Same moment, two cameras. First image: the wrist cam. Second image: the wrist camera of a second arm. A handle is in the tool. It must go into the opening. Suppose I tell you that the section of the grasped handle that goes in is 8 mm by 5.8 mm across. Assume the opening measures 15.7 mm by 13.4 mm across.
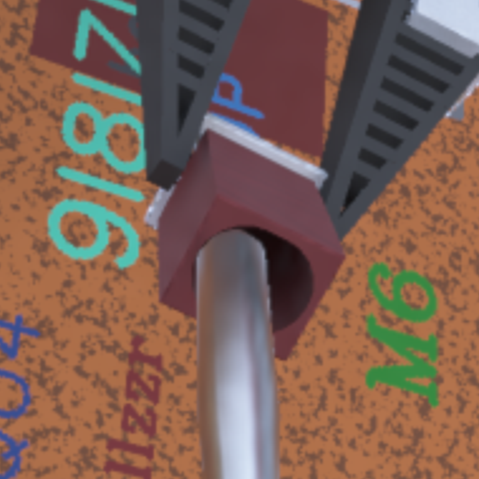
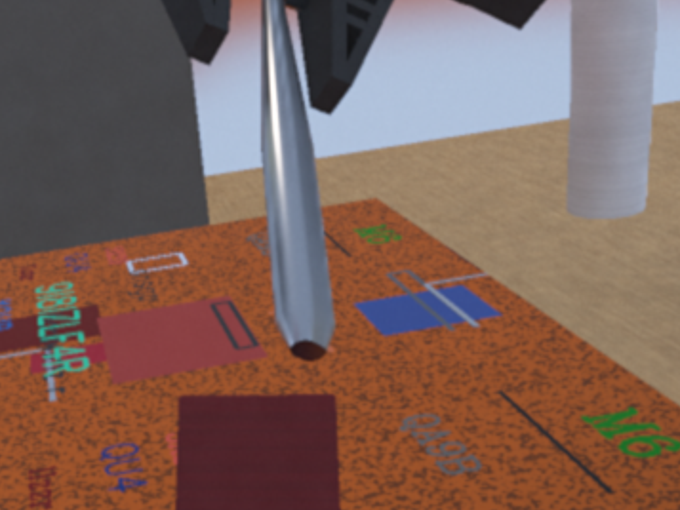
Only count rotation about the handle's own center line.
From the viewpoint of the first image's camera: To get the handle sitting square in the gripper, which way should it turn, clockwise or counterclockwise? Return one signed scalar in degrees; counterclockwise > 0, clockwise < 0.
-15
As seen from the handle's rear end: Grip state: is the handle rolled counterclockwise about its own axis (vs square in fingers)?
yes
